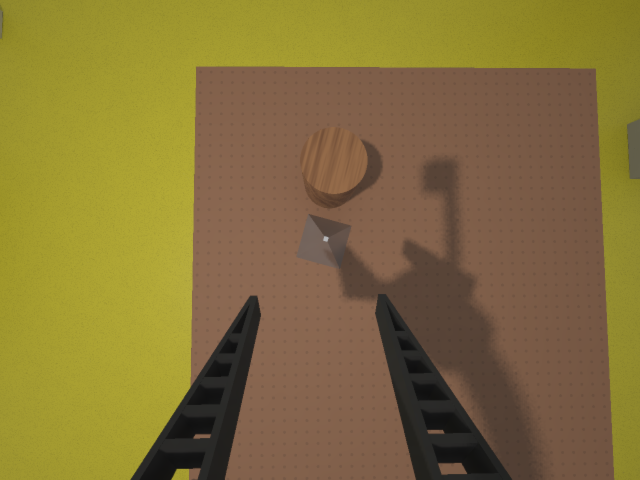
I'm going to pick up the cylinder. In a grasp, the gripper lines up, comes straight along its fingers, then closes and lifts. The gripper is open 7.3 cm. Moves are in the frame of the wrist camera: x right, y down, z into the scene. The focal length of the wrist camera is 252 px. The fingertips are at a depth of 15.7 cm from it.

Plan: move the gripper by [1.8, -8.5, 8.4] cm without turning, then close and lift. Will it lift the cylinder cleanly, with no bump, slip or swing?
No.
